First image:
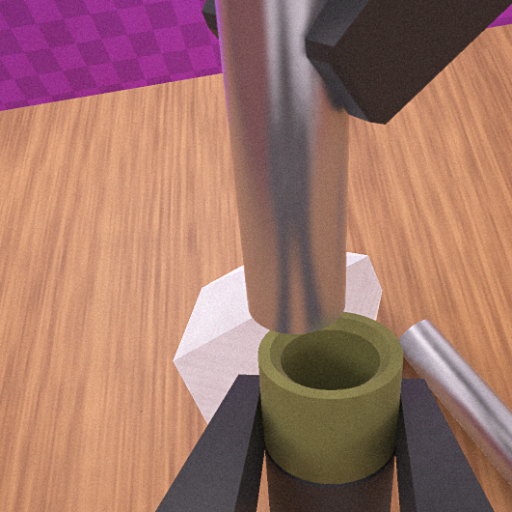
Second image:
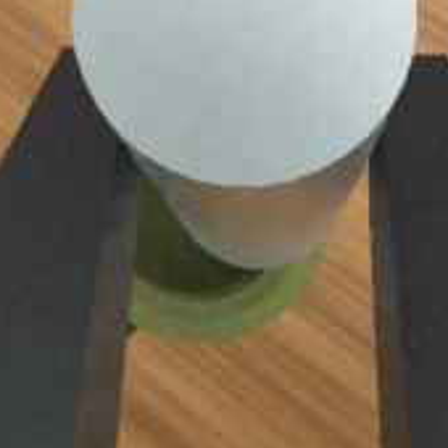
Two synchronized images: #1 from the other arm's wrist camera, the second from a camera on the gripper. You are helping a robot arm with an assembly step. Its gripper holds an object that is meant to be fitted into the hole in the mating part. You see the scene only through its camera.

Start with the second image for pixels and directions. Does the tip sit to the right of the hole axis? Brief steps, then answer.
Tip at x=259, y=176, hole at x=199, y=208
Gap along the axis ≈ 8.4 mm
Pushed straight in, it lands at x=253, y=179
Its miss has a component of 53.9 px to the right
Scale that way ≈ 10.58 px/mm
Offset = 53.9 / 10.58 = 5.1 mm
Answer: Yes

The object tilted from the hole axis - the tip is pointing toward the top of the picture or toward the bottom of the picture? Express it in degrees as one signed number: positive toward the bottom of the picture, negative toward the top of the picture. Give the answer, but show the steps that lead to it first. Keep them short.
Tip at x=259, y=176
50 mm back along its center line: x=250, y=88
If it were straight, that would be at x=315, y=153
The difference has a component of 64.8 px toward the top of the picture
At about 17.13 px/mm, that's 64.8 / 17.13 = 3.8 mm
Its back end leans asin(3.8 / 50) = 4° that way, so its tip points toward the bottom of the picture
Answer: 4

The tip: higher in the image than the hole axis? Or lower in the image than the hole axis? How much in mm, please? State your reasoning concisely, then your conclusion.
Tip at x=259, y=176, hole at x=199, y=208
Gap along the axis ≈ 8.4 mm
Pushed straight in, it lands at x=253, y=179
Its miss has a component of 29.2 px toward the top of the picture
Scale that way ≈ 10.92 px/mm
Offset = 29.2 / 10.92 = 2.7 mm
Answer: 2.7 mm higher

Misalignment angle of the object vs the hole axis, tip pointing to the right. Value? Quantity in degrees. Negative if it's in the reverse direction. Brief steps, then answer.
Tip at x=259, y=176
50 mm back along its center line: x=250, y=88
If it were straight, that would be at x=315, y=153
The difference has a component of 62.8 px to the left
At about 16.79 px/mm, that's 62.8 / 16.79 = 3.7 mm
Its back end leans asin(3.7 / 50) = 4° that way, so its tip points to the right
Answer: 4

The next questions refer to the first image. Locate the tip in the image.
x=296, y=301

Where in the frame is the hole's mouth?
x=330, y=350

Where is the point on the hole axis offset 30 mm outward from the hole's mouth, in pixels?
x=330, y=178

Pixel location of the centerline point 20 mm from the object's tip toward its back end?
x=291, y=191

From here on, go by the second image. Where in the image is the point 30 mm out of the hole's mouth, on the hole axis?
x=211, y=205

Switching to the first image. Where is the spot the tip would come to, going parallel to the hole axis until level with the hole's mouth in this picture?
x=297, y=343
